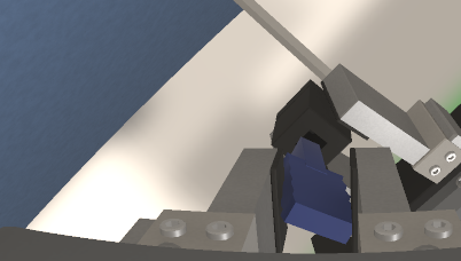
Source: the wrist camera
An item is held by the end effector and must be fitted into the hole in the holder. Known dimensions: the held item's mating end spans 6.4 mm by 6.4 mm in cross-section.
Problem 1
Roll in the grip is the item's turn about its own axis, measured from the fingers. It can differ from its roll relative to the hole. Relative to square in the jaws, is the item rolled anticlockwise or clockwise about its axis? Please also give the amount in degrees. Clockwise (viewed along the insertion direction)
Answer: clockwise, 30 degrees
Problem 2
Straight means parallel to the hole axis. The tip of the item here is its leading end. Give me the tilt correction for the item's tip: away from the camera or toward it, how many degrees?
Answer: Toward the camera, 4°
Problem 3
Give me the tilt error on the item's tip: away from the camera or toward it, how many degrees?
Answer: Away from the camera, 4°
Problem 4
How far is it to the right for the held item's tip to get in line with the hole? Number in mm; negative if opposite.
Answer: 2
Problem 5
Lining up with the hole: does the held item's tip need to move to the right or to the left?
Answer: right
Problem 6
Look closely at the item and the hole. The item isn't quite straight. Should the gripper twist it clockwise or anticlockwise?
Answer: clockwise
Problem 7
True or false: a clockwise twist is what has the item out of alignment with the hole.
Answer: False
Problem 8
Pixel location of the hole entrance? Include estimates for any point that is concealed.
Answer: (311, 143)
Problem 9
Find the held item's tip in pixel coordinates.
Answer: (305, 148)
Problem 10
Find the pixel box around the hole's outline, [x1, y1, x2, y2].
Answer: [294, 129, 327, 158]
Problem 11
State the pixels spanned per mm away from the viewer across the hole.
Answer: 2.8
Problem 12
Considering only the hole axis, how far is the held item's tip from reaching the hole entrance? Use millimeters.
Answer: 3 mm
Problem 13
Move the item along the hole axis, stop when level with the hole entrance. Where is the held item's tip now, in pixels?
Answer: (305, 143)
